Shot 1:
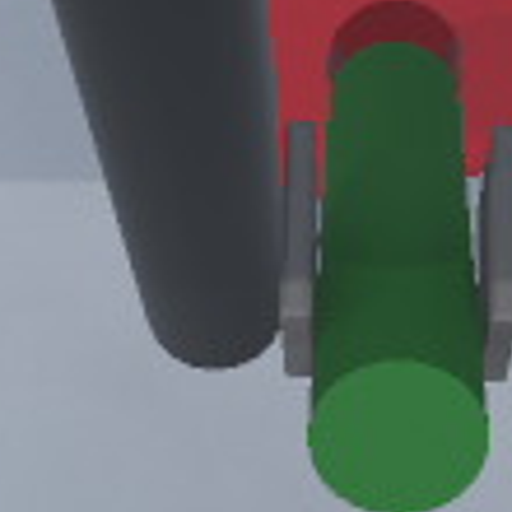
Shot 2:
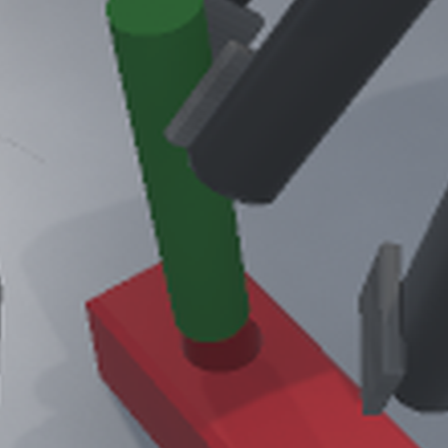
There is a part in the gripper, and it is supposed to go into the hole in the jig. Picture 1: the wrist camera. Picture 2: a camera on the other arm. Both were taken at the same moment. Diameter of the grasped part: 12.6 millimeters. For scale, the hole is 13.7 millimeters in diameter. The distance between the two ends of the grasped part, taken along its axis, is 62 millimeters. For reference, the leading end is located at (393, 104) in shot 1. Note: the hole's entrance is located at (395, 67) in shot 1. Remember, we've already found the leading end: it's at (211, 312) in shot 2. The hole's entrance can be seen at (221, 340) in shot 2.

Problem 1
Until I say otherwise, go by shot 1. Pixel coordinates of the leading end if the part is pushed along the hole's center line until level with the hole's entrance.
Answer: (393, 79)

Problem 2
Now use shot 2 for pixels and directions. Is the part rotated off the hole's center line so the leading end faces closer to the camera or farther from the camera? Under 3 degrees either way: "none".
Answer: none

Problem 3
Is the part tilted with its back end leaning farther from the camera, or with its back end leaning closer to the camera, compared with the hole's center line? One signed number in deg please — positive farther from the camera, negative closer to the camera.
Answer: -1

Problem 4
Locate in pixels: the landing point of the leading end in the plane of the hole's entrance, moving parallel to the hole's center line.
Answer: (214, 342)

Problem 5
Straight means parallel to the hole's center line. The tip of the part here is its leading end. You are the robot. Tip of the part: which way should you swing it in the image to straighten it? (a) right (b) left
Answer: b

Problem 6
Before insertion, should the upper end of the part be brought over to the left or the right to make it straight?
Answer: right

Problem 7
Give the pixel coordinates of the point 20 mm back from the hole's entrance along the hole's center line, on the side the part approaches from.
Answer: (214, 258)

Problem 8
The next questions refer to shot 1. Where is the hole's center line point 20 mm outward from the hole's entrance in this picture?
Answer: (397, 133)

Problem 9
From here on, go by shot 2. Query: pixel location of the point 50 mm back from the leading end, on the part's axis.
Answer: (167, 74)
